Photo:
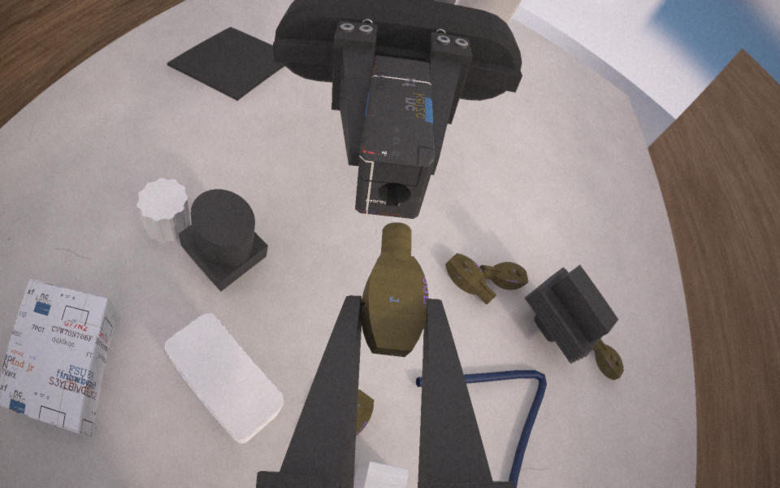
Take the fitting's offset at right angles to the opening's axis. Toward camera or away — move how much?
1.7 mm toward the camera.
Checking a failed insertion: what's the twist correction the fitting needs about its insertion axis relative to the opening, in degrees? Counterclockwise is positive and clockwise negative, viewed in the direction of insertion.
7.7°
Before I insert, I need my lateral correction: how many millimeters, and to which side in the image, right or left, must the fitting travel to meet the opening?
1.5 mm, left
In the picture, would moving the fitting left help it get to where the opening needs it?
Yes
